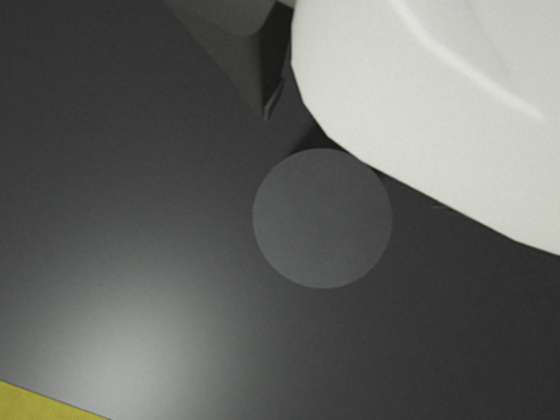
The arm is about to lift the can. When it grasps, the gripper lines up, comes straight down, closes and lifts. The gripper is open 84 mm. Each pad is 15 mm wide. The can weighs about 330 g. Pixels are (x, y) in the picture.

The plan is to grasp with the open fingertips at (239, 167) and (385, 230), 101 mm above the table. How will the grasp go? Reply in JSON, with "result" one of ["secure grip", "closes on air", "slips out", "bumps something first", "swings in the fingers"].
{"result": "secure grip"}
